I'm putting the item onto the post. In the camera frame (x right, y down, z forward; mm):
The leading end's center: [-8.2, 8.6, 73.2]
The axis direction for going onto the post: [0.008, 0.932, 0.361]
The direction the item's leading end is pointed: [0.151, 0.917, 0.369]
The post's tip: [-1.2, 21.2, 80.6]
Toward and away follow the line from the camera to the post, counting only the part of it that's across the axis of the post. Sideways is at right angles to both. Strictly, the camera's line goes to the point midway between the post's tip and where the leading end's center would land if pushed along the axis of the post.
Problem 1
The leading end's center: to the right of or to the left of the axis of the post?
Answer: left

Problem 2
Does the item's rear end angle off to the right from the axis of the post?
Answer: no

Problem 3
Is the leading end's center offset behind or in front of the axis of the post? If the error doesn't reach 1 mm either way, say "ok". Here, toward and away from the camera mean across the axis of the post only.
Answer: in front
